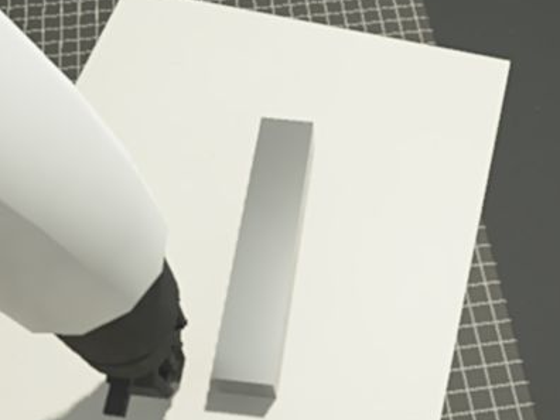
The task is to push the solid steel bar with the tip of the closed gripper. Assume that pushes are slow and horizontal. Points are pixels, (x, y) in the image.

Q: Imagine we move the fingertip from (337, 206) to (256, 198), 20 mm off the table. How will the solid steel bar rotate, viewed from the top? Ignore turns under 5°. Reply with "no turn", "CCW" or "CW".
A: CCW
